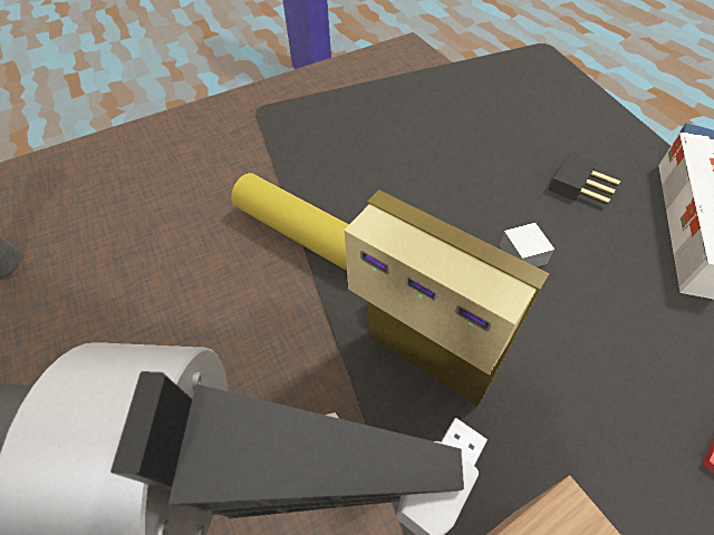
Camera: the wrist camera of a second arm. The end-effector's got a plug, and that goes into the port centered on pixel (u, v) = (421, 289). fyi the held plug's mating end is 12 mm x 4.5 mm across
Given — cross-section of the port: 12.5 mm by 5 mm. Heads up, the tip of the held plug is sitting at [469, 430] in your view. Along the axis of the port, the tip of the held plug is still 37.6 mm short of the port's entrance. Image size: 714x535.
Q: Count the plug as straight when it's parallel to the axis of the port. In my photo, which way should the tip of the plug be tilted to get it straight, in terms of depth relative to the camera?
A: Toward the camera
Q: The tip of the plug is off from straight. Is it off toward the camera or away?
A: away
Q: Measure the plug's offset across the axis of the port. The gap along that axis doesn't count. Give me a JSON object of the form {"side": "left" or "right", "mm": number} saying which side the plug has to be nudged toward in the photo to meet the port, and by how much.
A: {"side": "left", "mm": 42.0}
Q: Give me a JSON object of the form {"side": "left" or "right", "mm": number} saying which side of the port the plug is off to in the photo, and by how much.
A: {"side": "right", "mm": 42.0}
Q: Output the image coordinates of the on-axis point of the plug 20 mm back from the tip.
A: [442, 481]
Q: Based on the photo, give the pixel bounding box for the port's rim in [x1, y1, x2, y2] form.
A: [407, 278, 435, 300]
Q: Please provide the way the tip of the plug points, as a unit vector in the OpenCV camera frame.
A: [0.58, -0.55, 0.61]
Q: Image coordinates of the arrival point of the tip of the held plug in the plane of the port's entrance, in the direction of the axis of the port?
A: [518, 347]
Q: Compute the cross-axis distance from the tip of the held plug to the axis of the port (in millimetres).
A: 42.2
